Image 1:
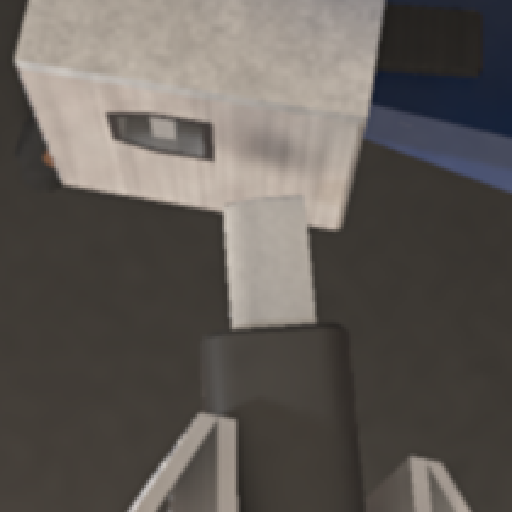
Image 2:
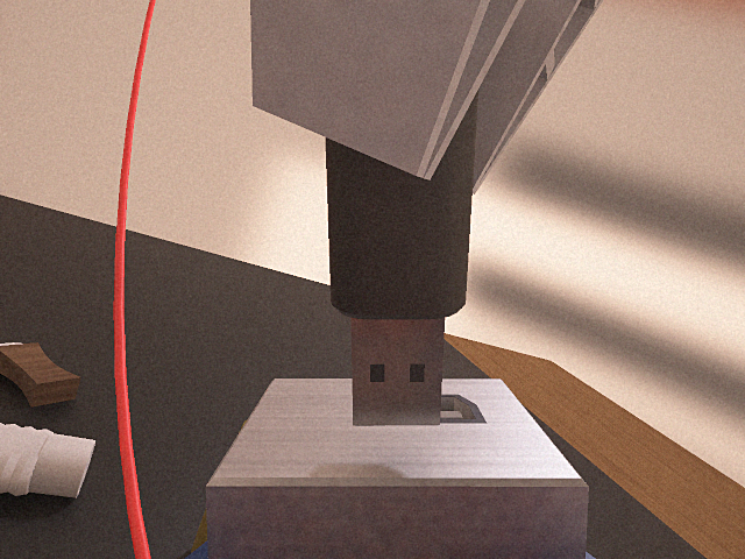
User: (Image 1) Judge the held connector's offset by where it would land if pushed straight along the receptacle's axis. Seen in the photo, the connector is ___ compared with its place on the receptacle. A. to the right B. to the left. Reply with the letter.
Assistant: A

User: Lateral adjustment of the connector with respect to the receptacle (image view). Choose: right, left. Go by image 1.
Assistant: Left

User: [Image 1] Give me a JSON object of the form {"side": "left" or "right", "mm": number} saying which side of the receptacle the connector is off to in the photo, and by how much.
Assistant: {"side": "right", "mm": 10.4}

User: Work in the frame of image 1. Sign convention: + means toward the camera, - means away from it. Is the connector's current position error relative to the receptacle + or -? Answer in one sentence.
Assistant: The error is -.

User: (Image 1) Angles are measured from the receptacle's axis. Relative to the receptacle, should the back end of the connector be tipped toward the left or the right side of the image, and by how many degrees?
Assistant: Toward the left side, 14 degrees

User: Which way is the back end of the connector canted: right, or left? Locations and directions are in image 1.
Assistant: It's canted right.
